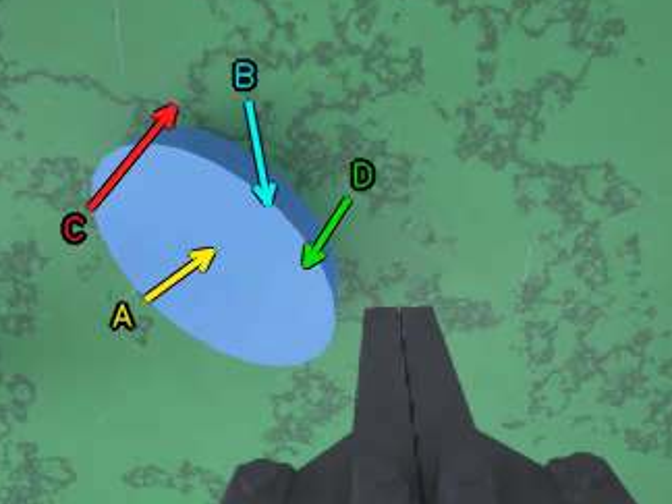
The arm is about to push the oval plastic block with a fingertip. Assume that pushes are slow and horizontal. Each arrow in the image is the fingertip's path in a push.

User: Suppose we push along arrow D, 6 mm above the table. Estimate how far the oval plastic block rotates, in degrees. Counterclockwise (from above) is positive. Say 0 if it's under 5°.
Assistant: -23

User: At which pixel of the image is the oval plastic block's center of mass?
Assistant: [227, 245]

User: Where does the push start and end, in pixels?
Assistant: From [347, 200] to [306, 264]
